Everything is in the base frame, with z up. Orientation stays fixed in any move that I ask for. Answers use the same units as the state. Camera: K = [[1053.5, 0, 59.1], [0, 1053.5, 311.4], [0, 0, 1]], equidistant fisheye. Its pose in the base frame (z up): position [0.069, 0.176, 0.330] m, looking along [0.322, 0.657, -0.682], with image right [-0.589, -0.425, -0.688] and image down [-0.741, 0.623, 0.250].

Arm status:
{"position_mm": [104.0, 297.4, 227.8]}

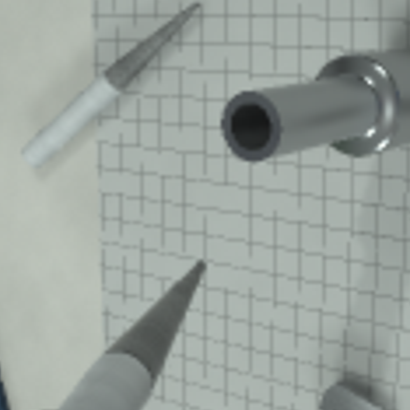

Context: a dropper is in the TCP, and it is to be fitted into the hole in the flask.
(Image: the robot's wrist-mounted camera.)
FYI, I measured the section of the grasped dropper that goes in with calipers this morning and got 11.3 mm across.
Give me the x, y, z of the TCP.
[104.0, 297.4, 227.8]
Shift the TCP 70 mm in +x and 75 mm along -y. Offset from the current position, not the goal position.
[70.0, -75.0, 0.0]
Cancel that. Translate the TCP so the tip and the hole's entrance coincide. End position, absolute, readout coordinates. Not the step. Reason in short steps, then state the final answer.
Now at [104.0, 297.4, 227.8]
Move by [25.9, -10.7, -39.9]
x: 104.0 + 25.9 = 129.9
y: 297.4 - 10.7 = 286.7
z: 227.8 - 39.9 = 187.9
Answer: [129.9, 286.7, 187.9]
